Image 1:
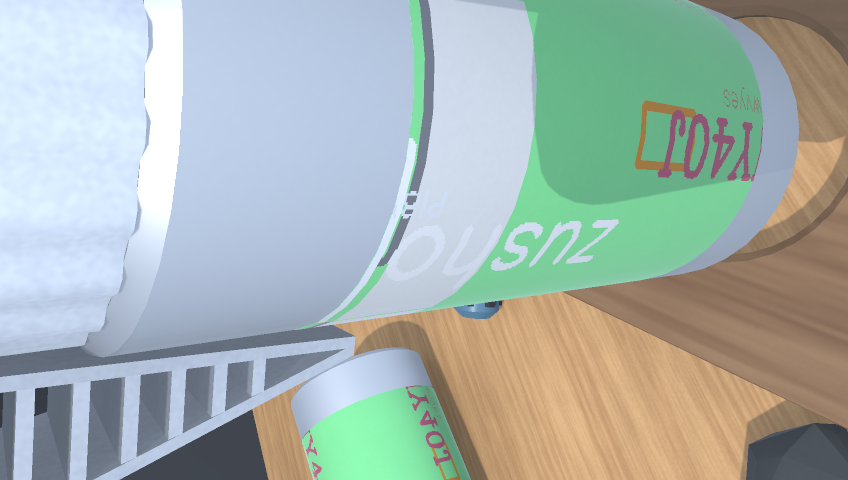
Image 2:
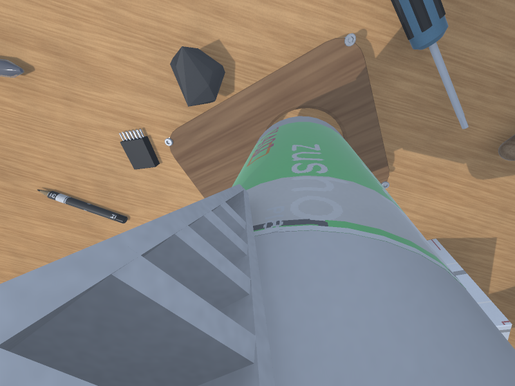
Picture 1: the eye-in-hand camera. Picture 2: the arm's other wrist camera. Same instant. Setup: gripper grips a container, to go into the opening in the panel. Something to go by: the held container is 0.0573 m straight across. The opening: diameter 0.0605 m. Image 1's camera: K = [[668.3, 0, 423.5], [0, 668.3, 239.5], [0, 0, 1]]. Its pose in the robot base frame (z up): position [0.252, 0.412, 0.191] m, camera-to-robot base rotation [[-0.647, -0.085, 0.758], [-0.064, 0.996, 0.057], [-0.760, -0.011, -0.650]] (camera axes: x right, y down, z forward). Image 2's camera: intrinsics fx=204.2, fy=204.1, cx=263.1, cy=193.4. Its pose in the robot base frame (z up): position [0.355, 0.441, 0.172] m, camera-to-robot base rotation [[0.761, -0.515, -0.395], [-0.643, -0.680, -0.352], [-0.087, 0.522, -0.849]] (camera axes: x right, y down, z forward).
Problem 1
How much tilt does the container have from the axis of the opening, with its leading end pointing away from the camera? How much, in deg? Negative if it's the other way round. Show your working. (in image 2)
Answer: Leading end at (298, 165)
50 mm back along its center line: (301, 211)
If it were straight, that would be at (305, 215)
The difference has a component of 4.0 px nearer to the camera
At about 2.01 px/mm, that's 4.0 / 2.01 = 2.0 mm
Its back end leans asin(2.0 / 50) = 2° that way, so its leading end points further from the camera
Final answer: 2
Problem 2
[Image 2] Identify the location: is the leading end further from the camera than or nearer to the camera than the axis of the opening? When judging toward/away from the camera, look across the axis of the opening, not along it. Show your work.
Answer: Image 2: leading end at (298, 165), opening at (303, 151)
Image 1: leading end at (662, 144), opening at (722, 135)
Let g be the gap along the axis, d the offset away from image 2's camera, and s the offset to the right in image 2
s ≈ -4.5 mm
In image 2 it looks 7.2 mm out along the axis: 0.35 g + 0.94 d + 0.04 s = 7.2
In image 1 it looks 11.2 mm out along the axis: 0.45 g - 0.16 d + 0.88 s = 11.2
Solving: g = 32.2 mm, d = -4.1 mm
Final answer: Nearer
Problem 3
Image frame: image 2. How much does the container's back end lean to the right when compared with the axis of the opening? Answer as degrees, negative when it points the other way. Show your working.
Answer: Leading end at (298, 165)
50 mm back along its center line: (301, 211)
If it were straight, that would be at (305, 215)
The difference has a component of 4.0 px to the left
At about 2.54 px/mm, that's 4.0 / 2.54 = 1.6 mm
Its back end leans asin(1.6 / 50) = 2° that way, so its leading end points to the right
Final answer: -2
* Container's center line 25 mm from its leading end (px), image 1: (596, 137)
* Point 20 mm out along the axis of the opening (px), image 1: (682, 126)
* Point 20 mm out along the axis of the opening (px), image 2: (305, 162)
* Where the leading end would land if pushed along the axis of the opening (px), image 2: (296, 147)
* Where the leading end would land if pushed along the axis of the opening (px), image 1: (729, 158)
